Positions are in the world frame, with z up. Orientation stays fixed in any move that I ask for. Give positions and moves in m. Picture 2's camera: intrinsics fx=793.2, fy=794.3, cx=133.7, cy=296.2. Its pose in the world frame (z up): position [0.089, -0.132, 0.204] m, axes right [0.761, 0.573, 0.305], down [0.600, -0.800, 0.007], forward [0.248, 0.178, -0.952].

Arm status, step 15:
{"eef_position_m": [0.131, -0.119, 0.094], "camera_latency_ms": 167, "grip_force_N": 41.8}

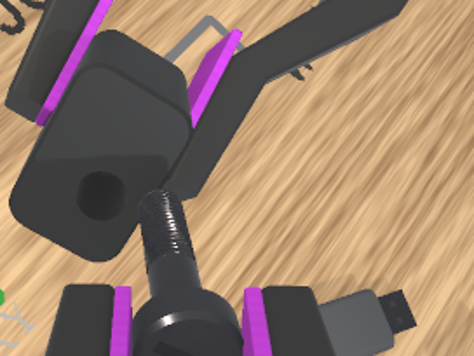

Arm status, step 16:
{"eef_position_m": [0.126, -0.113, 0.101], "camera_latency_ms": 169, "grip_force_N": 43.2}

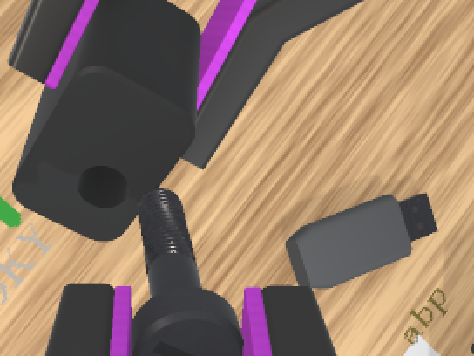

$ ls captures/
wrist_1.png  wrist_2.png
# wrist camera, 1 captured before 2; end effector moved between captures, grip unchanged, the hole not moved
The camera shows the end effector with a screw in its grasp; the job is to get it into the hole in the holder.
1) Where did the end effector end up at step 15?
[0.131, -0.119, 0.094]

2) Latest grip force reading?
43.2 N
